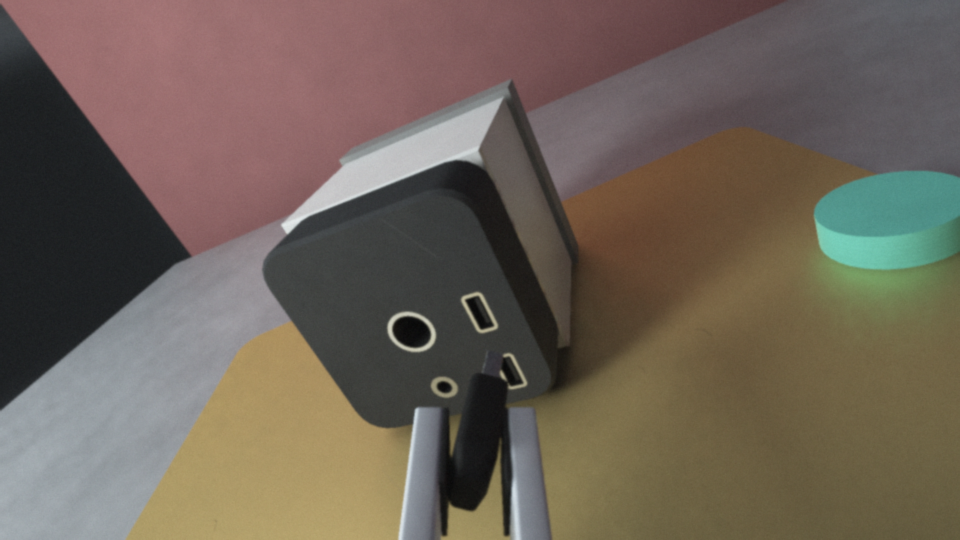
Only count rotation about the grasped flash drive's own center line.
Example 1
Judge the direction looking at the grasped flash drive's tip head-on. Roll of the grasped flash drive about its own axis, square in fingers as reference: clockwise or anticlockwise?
anticlockwise
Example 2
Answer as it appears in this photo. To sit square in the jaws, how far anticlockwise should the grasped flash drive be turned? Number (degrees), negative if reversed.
+9.9
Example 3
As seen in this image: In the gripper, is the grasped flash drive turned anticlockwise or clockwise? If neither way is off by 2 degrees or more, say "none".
clockwise
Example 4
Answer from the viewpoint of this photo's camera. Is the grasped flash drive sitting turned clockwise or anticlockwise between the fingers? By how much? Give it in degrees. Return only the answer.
9.9 degrees clockwise
